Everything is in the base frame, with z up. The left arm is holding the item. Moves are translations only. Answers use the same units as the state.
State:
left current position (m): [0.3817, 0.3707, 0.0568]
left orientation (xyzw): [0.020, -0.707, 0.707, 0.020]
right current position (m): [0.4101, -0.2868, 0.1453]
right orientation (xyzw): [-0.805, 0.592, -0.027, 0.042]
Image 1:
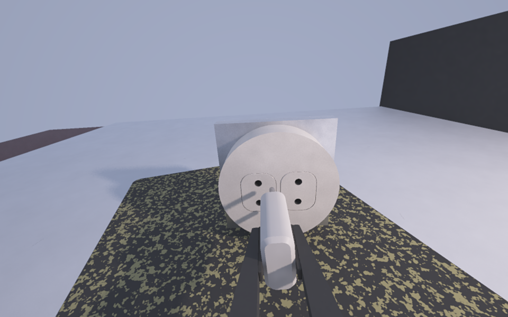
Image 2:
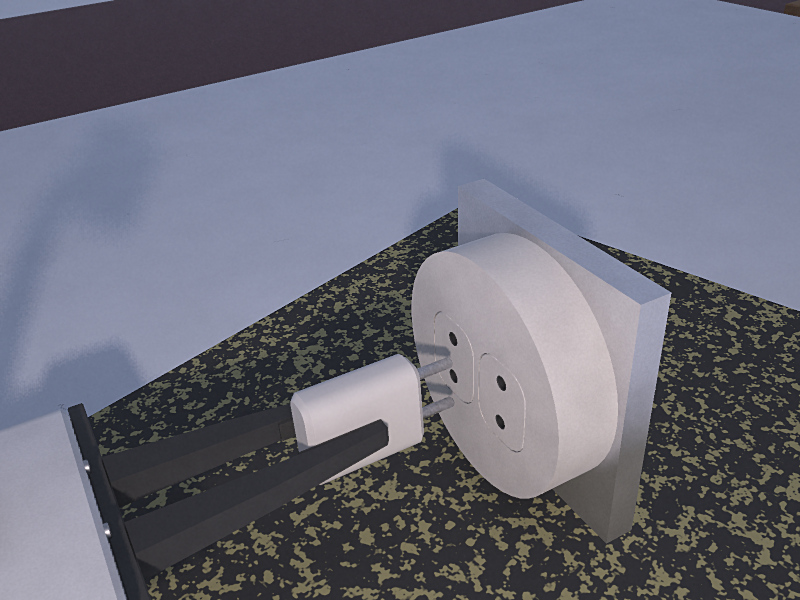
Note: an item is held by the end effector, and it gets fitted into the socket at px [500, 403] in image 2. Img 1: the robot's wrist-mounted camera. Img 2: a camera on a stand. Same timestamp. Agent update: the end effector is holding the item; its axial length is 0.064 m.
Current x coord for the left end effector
0.3817 m
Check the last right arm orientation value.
[-0.805, 0.592, -0.027, 0.042]
